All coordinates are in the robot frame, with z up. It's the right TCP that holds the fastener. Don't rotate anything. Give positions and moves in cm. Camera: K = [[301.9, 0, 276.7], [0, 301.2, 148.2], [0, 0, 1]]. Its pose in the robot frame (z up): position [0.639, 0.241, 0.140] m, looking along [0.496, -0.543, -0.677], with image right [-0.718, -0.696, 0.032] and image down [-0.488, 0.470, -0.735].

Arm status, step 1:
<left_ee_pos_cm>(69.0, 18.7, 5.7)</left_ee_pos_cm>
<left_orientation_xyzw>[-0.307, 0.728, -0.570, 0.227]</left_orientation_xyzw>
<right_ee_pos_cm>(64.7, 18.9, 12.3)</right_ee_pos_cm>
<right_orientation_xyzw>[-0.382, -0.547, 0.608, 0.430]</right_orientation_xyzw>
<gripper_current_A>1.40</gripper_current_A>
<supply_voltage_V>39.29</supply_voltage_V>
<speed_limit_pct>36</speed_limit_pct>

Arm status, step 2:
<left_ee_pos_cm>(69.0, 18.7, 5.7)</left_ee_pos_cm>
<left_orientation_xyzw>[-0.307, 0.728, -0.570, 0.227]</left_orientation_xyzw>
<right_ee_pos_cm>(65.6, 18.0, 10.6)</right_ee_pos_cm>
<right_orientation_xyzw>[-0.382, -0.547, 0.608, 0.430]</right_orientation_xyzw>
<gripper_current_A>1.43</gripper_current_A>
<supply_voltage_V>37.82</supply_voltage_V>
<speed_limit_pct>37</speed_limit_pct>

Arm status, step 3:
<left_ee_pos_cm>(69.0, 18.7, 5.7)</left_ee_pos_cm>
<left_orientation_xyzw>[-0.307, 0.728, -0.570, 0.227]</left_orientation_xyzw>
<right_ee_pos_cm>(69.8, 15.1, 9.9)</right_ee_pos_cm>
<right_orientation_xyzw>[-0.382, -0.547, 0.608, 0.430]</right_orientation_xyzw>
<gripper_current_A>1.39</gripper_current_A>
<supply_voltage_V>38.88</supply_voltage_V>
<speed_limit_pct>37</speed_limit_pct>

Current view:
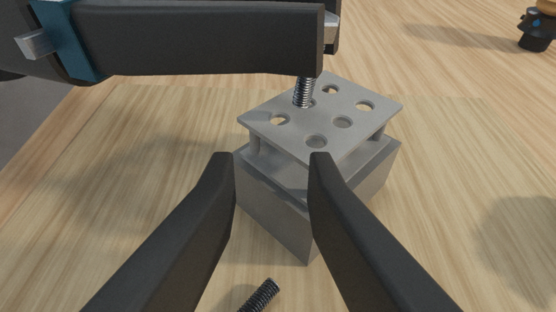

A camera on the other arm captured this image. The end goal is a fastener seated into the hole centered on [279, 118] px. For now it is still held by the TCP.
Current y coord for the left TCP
18.7 cm
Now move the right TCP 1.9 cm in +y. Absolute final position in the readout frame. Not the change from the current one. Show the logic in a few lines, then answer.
Now at (69.8, 15.1, 9.9)
Move by (0.0, 1.9, 0.0)
x: 69.8 + 0.0 = 69.8
y: 15.1 + 1.9 = 17.0
z: 9.9 + 0.0 = 9.9
So: (69.8, 17.0, 9.9)
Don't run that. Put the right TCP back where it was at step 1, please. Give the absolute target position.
(64.7, 18.9, 12.3)
